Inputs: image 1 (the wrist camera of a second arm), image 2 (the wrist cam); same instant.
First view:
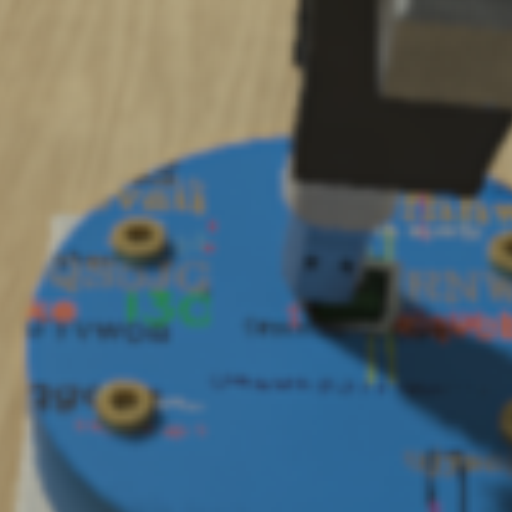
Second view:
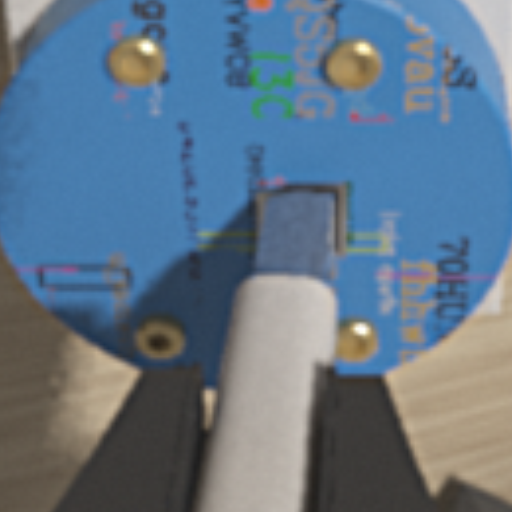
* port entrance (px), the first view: (349, 294)
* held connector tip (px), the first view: (321, 274)
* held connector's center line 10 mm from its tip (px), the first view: (336, 206)
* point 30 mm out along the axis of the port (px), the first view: (373, 62)
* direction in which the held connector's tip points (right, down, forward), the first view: [-0.05, 0.60, 0.80]
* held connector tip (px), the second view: (301, 216)
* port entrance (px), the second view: (302, 220)
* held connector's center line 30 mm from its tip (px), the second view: (260, 485)
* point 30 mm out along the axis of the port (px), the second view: (280, 463)
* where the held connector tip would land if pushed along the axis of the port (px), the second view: (303, 199)
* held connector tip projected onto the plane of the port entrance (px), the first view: (319, 292)
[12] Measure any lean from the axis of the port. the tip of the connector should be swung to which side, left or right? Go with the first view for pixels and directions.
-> right
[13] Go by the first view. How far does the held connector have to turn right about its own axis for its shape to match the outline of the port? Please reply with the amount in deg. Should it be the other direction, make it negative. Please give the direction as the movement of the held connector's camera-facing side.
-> +1
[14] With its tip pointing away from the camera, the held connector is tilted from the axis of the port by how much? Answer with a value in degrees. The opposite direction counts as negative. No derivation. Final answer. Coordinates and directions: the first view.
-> +3
